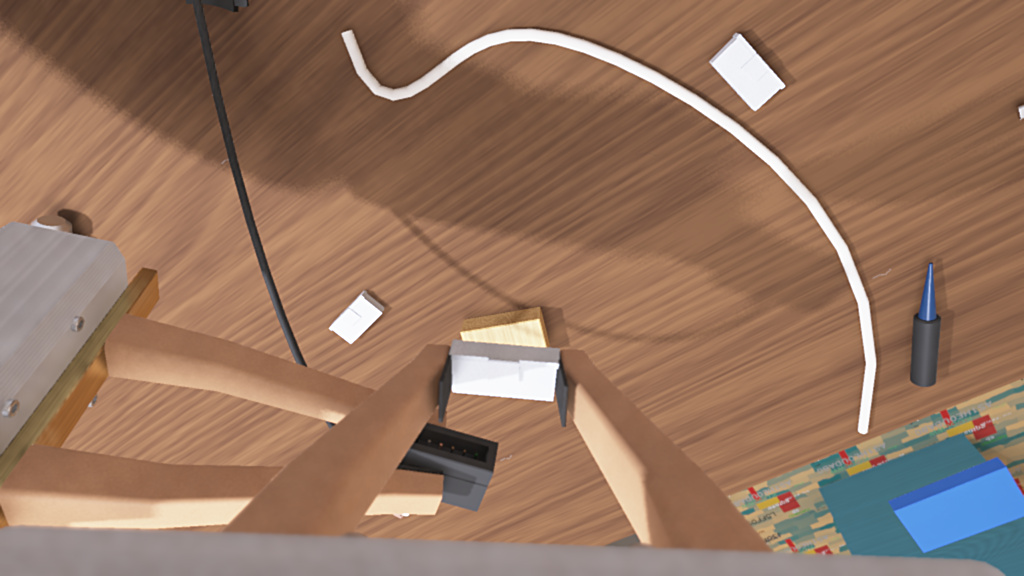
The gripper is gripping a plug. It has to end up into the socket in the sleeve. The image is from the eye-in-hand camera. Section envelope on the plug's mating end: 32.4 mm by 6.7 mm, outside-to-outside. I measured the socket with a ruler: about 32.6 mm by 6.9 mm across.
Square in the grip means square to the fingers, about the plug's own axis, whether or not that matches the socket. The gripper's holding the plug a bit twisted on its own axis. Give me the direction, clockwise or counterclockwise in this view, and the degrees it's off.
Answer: Clockwise, 4°
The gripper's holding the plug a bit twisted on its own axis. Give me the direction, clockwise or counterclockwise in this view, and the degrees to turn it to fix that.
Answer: Counterclockwise, 4°
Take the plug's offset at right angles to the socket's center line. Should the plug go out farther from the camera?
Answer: No
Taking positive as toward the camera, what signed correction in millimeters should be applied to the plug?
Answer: +8.1 mm
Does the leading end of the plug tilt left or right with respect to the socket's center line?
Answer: right
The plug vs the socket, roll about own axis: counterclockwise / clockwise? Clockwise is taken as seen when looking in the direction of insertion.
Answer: counterclockwise
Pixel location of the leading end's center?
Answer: [503, 389]
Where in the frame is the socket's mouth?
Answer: [442, 441]
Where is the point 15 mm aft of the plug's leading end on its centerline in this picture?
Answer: [504, 355]
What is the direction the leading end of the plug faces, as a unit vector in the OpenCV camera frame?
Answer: [-0.03, 0.81, 0.59]
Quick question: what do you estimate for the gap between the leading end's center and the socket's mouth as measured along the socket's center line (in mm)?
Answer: 25.2 mm
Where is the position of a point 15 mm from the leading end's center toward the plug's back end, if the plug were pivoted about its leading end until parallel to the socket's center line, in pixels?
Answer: [515, 357]
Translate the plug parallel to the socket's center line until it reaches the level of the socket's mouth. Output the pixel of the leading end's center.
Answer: [485, 437]
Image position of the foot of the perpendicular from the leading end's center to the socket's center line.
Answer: [457, 392]
